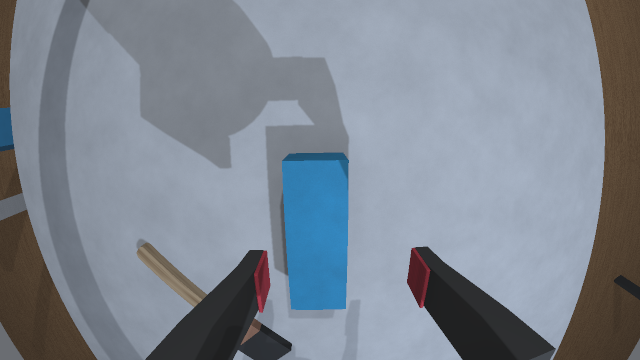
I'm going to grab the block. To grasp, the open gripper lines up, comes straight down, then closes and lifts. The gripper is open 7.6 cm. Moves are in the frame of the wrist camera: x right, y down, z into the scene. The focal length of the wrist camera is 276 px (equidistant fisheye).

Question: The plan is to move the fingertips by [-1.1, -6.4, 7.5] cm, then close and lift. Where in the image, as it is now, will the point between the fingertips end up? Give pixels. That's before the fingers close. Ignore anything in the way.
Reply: [320, 157]

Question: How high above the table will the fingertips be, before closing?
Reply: 2.1 cm

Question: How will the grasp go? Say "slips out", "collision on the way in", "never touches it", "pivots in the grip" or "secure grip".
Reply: secure grip
